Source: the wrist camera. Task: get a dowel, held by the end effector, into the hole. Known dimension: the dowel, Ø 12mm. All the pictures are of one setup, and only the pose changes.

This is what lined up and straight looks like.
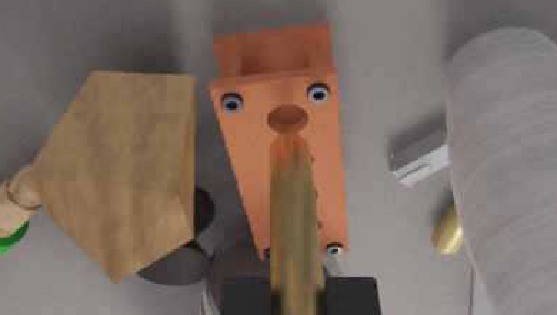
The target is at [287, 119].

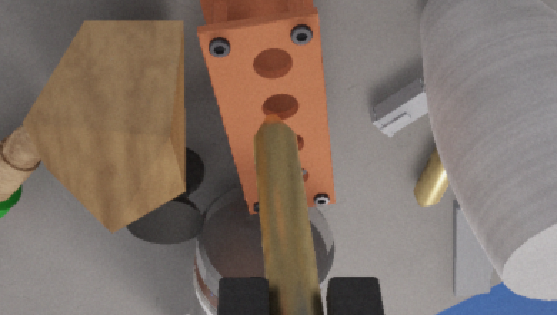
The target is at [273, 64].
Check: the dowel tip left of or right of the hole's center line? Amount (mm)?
Left, 1.9 mm

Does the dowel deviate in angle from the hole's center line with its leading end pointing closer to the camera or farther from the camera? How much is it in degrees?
Closer, 8°
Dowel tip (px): [271, 118]

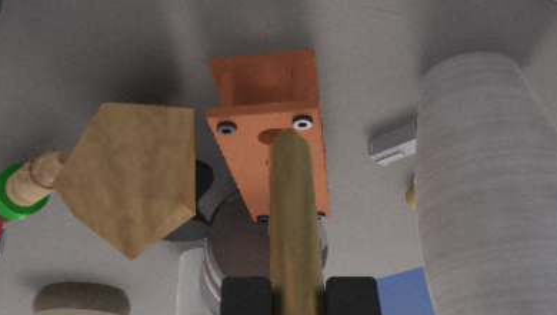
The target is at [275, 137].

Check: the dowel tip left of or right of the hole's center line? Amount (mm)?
Right, 3.9 mm

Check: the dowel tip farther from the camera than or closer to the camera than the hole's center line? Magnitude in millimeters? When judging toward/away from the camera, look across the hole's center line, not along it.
Closer, 23.4 mm

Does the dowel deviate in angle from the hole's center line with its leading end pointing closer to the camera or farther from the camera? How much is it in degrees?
Farther, 13°
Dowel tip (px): [288, 131]

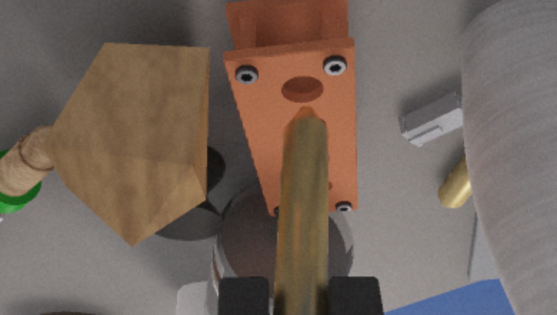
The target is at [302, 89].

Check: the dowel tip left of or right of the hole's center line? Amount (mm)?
Right, 0.8 mm

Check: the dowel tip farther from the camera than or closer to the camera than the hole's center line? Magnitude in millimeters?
Closer, 4.1 mm

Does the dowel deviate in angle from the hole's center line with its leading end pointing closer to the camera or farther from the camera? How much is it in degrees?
Closer, 4°
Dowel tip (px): [306, 109]
